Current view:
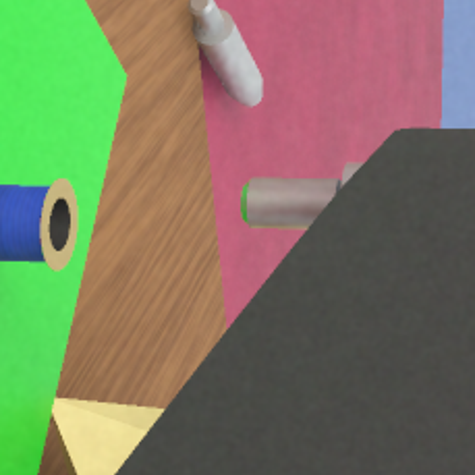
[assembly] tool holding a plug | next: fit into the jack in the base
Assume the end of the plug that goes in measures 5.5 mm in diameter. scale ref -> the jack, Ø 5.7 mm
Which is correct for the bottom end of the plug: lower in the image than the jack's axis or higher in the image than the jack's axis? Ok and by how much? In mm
2.9 mm higher
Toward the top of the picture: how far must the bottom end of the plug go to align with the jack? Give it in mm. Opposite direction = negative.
-2.9
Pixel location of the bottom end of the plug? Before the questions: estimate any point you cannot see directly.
(244, 202)
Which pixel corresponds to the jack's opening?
(59, 224)
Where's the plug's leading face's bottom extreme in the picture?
(244, 220)
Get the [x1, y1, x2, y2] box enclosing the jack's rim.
[48, 197, 70, 251]
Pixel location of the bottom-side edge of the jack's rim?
(58, 251)
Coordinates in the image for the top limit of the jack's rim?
(61, 197)
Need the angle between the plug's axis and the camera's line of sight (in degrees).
77
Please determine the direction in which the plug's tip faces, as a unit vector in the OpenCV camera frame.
[-1.00, -0.02, 0.02]
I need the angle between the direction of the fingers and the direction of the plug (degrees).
90
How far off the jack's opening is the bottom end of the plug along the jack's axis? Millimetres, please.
19.7 mm
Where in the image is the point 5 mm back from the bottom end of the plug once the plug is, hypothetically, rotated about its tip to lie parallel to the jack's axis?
(290, 203)
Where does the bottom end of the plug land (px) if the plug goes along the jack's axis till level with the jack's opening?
(65, 197)
